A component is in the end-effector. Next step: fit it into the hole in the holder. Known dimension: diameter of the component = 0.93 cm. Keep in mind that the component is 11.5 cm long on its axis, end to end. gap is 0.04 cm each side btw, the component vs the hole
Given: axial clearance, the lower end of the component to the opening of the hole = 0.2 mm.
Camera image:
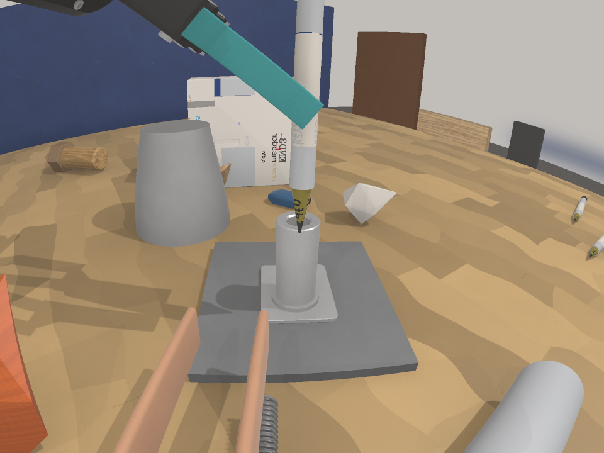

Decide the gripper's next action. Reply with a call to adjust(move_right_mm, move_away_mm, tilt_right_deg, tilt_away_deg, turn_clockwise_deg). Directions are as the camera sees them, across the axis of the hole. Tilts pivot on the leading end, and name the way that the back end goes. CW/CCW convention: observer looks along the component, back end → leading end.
adjust(-0.7, 11.6, 0, -4, 0)

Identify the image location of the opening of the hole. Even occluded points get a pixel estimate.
(298, 219)

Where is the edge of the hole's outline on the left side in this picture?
(286, 219)

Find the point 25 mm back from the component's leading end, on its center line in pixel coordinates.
(302, 170)

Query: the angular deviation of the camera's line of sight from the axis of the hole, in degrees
64

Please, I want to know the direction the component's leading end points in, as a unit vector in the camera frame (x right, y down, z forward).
[-0.05, 0.92, 0.39]

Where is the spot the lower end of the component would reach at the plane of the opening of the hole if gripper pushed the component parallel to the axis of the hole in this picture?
(299, 232)
